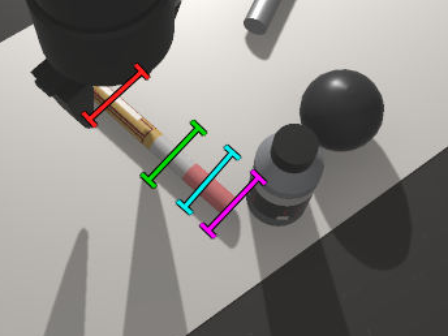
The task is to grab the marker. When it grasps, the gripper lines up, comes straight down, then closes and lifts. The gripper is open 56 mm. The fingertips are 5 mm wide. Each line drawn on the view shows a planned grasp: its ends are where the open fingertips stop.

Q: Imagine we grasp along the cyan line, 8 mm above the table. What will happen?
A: It's held firmly, and lifts cleanly.
